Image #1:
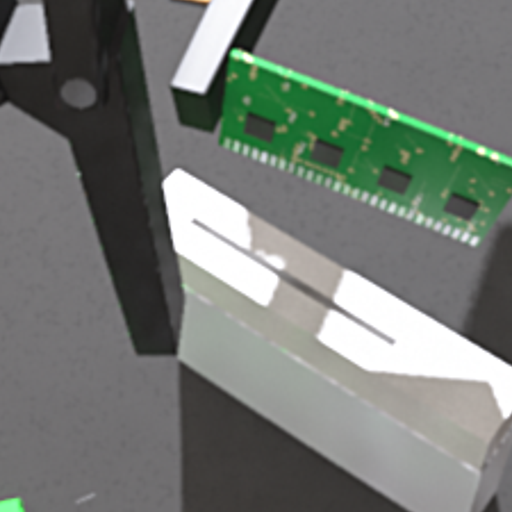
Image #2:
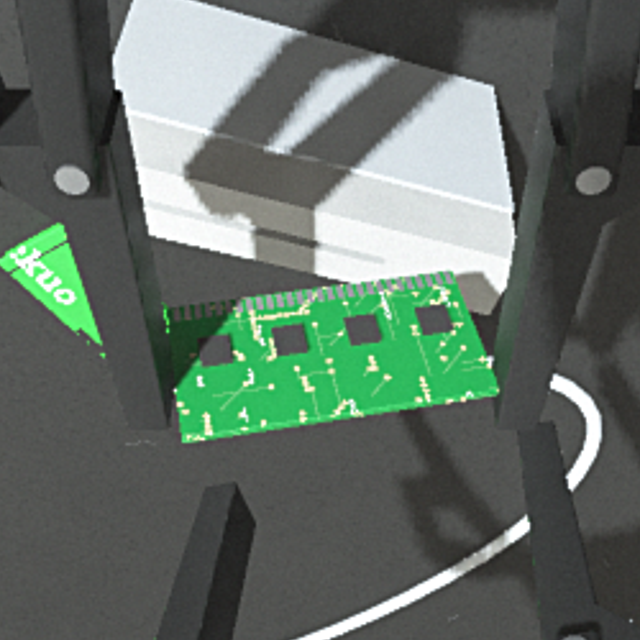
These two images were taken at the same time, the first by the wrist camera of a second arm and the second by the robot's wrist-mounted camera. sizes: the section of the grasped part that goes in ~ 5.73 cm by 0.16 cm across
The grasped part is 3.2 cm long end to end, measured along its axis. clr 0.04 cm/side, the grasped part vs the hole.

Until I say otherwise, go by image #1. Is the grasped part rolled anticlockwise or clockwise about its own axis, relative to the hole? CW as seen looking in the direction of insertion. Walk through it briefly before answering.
Across its leading end, its midline runs from x=223, y=143 to x=474, y=242
Matched to the hole, that would run from x=242, y=116 to x=459, y=272
So it's rolled about 16° anticlockwise
Final answer: anticlockwise
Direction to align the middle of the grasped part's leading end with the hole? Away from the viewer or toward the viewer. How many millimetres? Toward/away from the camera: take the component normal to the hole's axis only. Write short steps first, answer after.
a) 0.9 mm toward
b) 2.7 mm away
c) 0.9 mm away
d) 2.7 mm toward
Image #1: leading end at x=348, y=192, hole at x=289, y=279
Image #2: leading end at x=311, y=291, hole at x=263, y=232
Let g be the gap along the axis, d the offset away from image #1's camera, and s the offset to the right in image #1
s ≈ 14.3 mm
In image #1 it looks 15.9 mm out along the axis: 0.5 g + 0.86 d - 0.05 s = 15.9
In image #2 it looks 10.3 mm out along the axis: 0.63 g - 0.66 d - 0.41 s = 10.3
Solving: g = 28.5 mm, d = 2.7 mm
Final answer: d
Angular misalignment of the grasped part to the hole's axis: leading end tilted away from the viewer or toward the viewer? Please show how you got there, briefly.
Leading end at x=348, y=192
30 mm back along its center line: x=378, y=116
If it were straight, that would be at x=346, y=99
The difference has a component of 16.2 px toward the viewer
At about 4.29 px/mm, that's 16.2 / 4.29 = 3.8 mm
Its tail end leans asin(3.8 / 30) = 7° that way, so its leading end points away from the viewer
Final answer: away
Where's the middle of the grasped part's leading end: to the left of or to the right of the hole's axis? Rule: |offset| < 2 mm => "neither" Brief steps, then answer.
Leading end at x=348, y=192, hole at x=289, y=279
Gap along the axis ≈ 28.6 mm
Pushed straight in, it lands at x=351, y=263
Its miss has a component of 62.9 px to the right
Scale that way ≈ 4.41 px/mm
Offset = 62.9 / 4.41 = 14.3 mm
Final answer: right
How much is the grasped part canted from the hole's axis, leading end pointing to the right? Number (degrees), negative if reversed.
-11
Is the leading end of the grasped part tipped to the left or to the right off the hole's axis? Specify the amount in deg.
11° left
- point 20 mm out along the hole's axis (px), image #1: x=282, y=231
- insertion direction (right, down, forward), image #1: [0.01, 0.47, 0.88]
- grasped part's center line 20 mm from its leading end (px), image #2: x=330, y=365
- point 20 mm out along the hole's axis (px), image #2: x=256, y=291
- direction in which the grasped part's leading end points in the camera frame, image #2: [-0.19, -0.75, 0.63]
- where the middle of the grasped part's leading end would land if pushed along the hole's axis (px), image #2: x=316, y=203
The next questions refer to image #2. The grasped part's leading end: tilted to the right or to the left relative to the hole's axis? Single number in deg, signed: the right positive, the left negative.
-13
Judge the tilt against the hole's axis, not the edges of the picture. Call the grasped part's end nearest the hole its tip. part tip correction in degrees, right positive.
13
